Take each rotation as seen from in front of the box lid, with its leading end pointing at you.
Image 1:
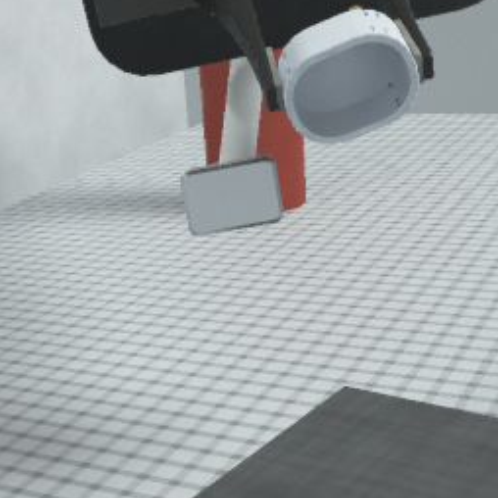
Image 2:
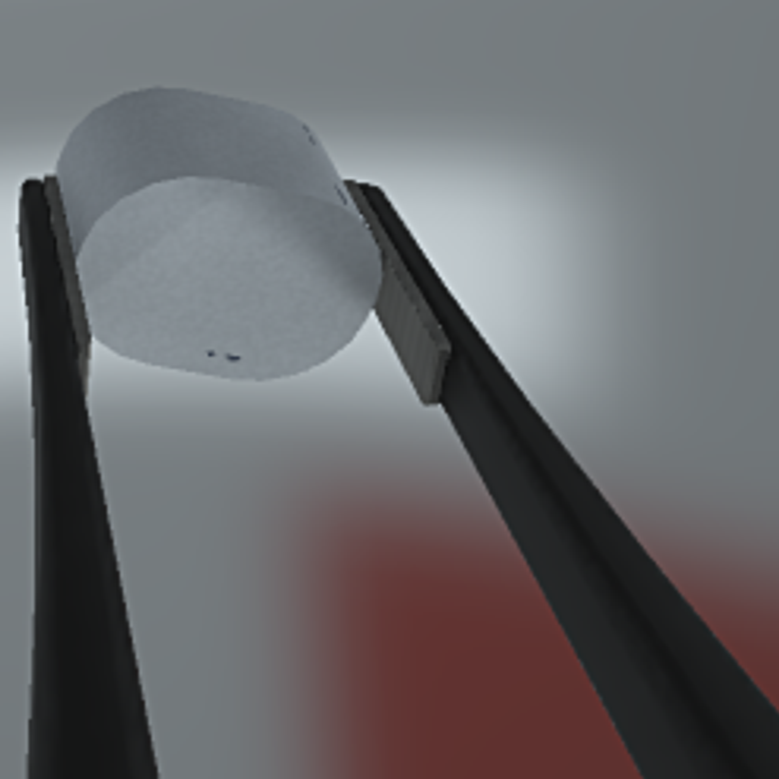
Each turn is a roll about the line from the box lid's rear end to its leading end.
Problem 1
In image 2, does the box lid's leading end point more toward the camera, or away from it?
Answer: Away
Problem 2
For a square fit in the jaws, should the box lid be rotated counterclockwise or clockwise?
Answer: Clockwise
